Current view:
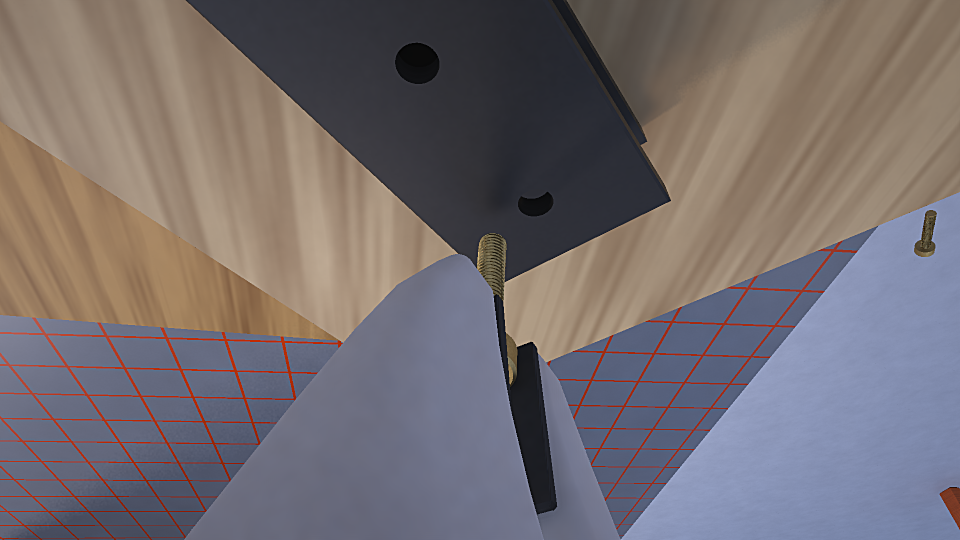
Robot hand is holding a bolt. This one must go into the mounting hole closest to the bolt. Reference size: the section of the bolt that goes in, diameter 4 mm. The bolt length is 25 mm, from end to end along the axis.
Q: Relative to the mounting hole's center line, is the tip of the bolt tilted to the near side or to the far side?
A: far side
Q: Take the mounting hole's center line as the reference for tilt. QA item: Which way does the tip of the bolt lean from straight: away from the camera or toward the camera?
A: The tip leans 11° away from the camera.
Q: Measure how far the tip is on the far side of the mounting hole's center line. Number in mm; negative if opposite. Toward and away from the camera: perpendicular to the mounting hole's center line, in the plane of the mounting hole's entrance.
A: 3.0
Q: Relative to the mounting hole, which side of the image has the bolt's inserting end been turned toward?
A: Right
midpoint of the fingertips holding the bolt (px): (501, 327)
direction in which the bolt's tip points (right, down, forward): [0.06, -0.60, 0.80]
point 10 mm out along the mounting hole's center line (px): (543, 252)
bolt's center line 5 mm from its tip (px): (491, 264)
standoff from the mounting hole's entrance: 4.2 mm
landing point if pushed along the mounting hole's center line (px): (491, 224)
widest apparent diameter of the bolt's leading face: 27 px
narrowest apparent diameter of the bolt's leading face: 22 px
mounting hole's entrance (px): (535, 203)
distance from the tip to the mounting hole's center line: 7.4 mm
